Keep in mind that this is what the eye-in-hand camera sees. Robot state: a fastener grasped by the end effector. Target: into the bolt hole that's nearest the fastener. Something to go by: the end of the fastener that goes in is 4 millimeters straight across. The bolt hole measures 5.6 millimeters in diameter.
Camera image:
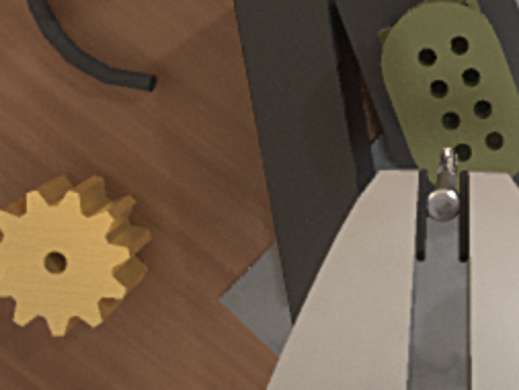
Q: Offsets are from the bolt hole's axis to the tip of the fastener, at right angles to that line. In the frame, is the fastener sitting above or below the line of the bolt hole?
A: Above

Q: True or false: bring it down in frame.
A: True

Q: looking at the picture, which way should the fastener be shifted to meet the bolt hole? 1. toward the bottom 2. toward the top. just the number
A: 1
